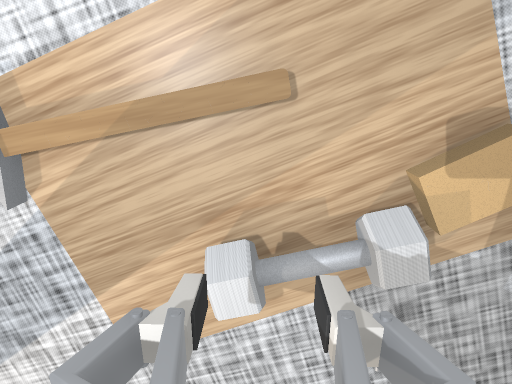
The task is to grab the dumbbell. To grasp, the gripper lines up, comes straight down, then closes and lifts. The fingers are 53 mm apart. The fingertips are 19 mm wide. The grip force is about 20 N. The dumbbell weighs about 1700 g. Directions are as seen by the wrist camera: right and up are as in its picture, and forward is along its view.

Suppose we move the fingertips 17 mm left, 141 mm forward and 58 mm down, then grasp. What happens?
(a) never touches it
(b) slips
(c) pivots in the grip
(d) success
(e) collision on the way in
b
